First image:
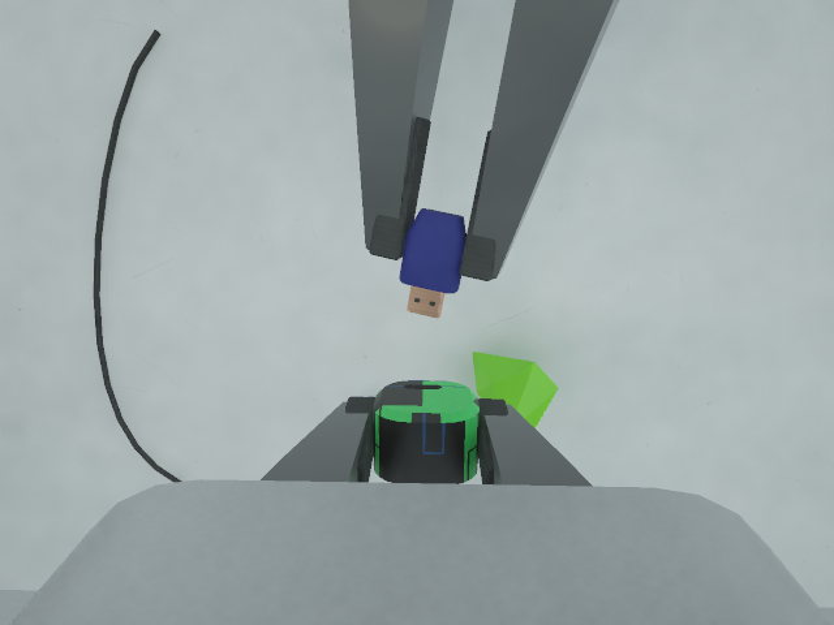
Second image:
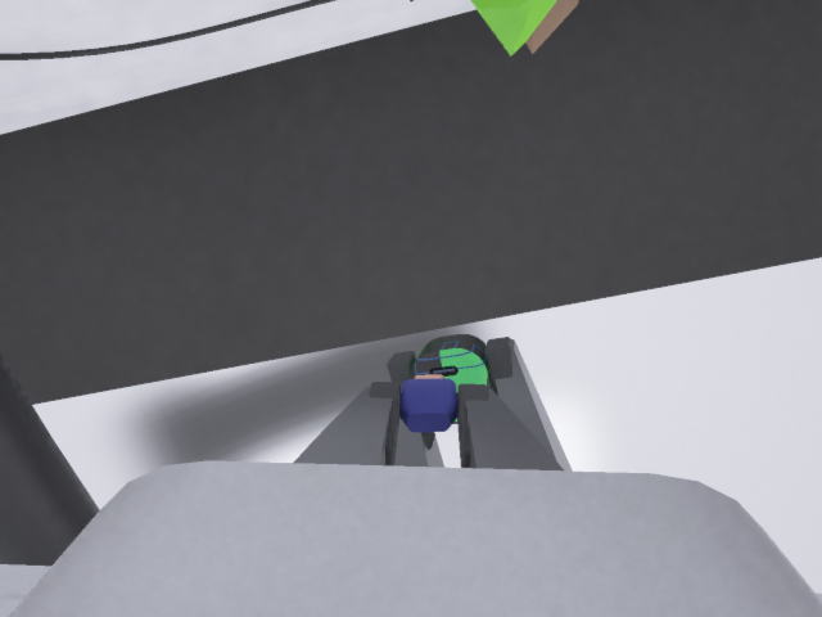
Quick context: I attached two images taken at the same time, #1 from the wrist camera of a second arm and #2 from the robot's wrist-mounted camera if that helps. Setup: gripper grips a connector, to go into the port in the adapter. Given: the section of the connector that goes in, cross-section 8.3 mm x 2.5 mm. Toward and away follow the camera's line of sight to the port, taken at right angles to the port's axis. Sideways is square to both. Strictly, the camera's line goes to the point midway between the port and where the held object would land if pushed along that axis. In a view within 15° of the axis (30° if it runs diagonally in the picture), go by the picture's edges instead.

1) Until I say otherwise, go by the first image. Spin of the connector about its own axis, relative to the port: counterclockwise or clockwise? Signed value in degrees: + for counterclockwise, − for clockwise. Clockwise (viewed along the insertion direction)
-11
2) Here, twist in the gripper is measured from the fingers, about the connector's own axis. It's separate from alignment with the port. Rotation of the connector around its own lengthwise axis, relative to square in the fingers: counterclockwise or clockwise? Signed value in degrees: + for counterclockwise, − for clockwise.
3
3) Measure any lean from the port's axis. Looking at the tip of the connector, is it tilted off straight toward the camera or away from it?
Away
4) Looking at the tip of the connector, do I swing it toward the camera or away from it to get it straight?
Toward
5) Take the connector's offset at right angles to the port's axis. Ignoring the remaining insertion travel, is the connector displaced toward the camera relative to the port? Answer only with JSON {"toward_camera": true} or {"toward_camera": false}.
{"toward_camera": false}
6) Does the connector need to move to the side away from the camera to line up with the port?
No
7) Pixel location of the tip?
(423, 314)
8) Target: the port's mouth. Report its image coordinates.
(423, 386)
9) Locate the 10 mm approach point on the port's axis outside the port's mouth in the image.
(423, 346)
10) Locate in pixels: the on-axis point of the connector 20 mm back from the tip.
(438, 231)
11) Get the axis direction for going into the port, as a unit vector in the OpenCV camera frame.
[-0.01, 0.98, 0.21]
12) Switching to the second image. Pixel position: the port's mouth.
(443, 371)
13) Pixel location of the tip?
(429, 378)
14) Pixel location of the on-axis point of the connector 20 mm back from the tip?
(428, 413)
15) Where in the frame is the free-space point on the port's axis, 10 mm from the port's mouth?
(437, 384)
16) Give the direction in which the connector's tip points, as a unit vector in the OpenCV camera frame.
[0.04, -0.30, 0.95]
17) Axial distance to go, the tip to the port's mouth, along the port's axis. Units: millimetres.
16.7 mm
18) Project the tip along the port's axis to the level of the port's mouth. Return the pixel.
(439, 357)
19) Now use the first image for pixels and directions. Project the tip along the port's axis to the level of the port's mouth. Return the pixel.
(422, 380)
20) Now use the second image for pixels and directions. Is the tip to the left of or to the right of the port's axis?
left
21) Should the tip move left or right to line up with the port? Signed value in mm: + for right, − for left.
2.8
